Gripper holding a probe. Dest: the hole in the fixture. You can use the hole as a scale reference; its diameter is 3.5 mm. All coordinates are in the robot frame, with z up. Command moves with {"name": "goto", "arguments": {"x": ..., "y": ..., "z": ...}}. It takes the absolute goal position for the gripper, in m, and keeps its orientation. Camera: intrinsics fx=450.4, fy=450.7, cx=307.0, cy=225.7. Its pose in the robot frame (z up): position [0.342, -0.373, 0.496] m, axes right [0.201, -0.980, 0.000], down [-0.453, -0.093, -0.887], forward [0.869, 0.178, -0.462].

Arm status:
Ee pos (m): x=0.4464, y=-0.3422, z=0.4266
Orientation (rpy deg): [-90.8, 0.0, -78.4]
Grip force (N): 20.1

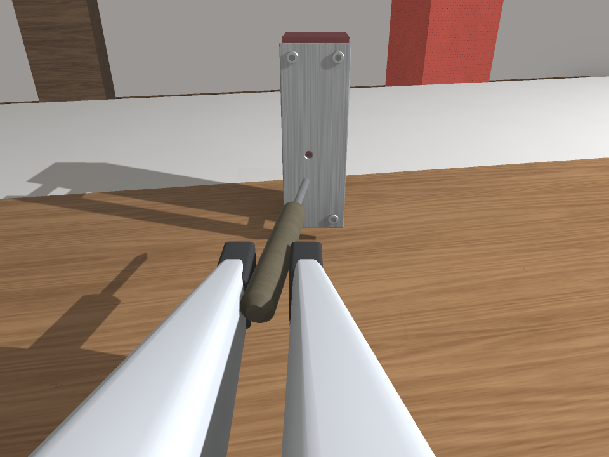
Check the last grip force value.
20.1 N

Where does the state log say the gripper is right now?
x=0.4464, y=-0.3422, z=0.4266
